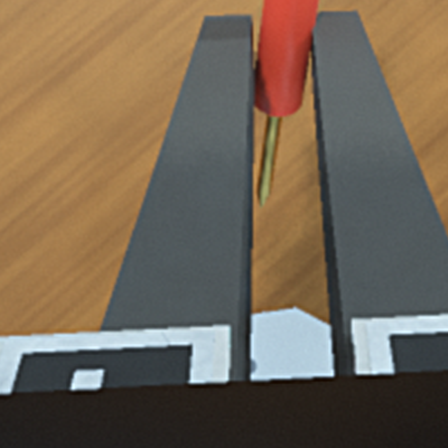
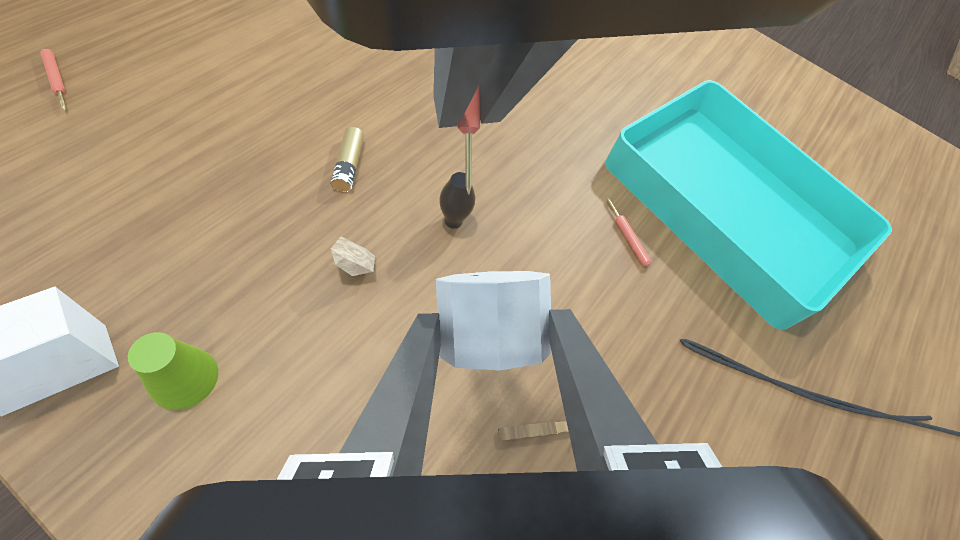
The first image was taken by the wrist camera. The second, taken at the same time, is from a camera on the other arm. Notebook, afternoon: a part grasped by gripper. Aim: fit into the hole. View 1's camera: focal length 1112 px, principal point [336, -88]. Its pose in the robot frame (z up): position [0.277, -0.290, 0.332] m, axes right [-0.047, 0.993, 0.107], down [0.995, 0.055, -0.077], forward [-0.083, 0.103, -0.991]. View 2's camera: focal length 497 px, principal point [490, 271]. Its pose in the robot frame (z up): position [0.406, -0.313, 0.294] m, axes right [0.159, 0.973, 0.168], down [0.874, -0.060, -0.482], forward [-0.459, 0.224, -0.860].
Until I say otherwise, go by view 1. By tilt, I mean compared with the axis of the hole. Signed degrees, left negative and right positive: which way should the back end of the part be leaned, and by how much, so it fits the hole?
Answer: -2.3°

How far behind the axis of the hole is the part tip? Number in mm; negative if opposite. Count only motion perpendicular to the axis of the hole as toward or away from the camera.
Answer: 6.8

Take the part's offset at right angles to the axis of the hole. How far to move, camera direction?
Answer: 6.8 mm toward the camera.

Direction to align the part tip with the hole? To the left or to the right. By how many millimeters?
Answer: 0.0 mm

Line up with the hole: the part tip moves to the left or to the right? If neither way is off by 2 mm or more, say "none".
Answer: none

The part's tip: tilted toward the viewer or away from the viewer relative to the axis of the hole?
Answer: Away

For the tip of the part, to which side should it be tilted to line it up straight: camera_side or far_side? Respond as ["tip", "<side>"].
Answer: ["tip", "camera_side"]
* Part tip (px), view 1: [261, 206]
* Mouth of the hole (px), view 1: [247, 366]
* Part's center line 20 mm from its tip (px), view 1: [275, 105]
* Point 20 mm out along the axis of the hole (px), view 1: [255, 272]
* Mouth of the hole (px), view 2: [474, 275]
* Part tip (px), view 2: [468, 194]
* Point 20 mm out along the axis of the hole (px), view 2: [472, 212]
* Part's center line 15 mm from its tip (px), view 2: [468, 148]
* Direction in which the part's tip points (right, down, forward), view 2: [-0.01, 0.99, 0.14]
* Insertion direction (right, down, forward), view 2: [0.04, 1.00, 0.08]
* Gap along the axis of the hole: 26.2 mm
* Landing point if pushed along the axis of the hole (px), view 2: [472, 273]
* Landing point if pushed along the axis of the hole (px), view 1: [250, 330]
